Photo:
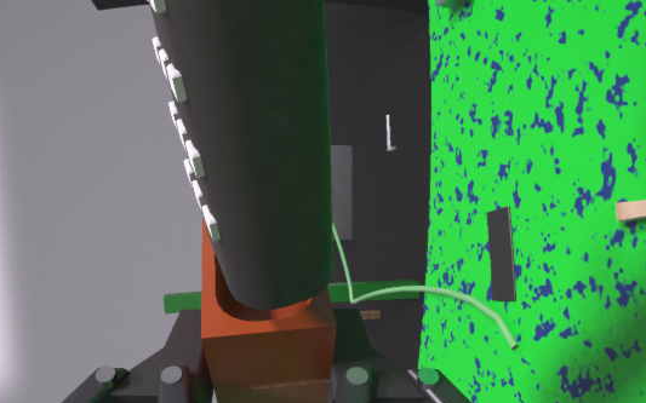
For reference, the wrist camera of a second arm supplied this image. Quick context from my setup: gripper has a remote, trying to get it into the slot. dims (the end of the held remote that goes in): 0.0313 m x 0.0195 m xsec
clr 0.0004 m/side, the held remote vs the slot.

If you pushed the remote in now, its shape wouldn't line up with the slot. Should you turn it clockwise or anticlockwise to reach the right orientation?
Turn it clockwise.

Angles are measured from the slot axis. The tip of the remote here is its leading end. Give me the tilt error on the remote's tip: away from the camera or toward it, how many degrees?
Away from the camera, 2°

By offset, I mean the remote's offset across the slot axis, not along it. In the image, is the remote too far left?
No

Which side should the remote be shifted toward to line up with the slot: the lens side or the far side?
the far side

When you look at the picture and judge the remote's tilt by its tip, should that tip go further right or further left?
The tip should go further left.

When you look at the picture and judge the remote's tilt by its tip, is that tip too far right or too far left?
The tip is too far right.

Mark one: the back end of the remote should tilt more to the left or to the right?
right
